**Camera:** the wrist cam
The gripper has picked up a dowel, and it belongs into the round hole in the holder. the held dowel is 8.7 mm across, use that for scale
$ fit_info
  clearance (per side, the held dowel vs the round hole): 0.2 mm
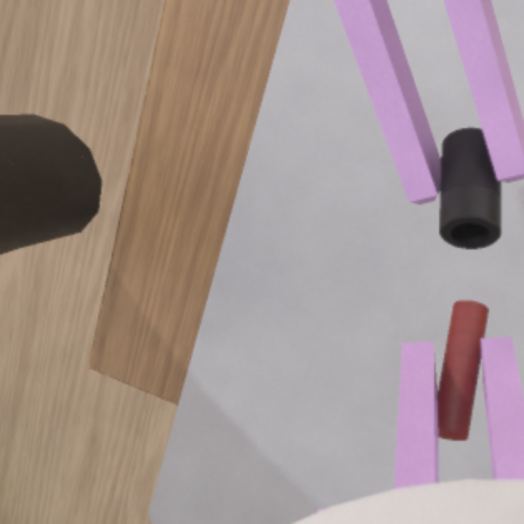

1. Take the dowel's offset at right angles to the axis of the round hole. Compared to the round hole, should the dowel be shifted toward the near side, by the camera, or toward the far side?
Toward the near side, 11 mm.
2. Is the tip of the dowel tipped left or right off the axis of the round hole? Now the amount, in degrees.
8° right
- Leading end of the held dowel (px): (471, 307)
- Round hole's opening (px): (470, 234)
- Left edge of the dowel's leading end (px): (453, 305)
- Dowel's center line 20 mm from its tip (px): (457, 386)
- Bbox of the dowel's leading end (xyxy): [453, 299, 488, 315]
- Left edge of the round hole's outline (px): (450, 233)
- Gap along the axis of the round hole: 13 mm
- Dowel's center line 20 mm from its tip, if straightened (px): (469, 386)
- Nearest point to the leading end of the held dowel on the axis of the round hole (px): (469, 285)
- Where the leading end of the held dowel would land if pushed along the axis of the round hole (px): (471, 259)
